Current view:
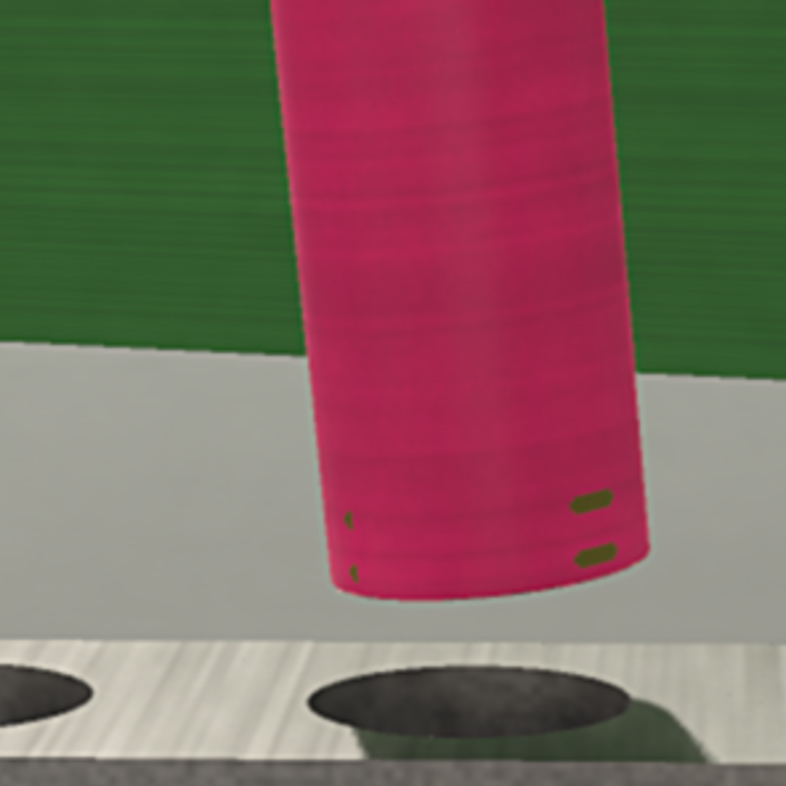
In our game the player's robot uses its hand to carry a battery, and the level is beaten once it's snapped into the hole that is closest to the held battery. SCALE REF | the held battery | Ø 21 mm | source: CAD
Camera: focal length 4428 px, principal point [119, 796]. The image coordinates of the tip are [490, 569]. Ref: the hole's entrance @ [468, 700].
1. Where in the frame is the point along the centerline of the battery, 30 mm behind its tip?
[446, 110]

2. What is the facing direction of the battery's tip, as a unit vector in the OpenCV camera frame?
[0.11, 0.97, 0.23]

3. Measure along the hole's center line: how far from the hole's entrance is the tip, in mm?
9.0 mm

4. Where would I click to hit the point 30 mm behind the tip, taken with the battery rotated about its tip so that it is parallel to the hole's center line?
[489, 108]

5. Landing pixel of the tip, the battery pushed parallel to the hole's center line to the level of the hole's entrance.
[490, 704]

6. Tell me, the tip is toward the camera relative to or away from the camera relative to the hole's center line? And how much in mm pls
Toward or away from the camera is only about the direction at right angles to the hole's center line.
toward, 1.1 mm

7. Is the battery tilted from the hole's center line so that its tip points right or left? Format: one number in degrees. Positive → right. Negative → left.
5

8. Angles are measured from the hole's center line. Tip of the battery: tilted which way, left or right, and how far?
5° to the right
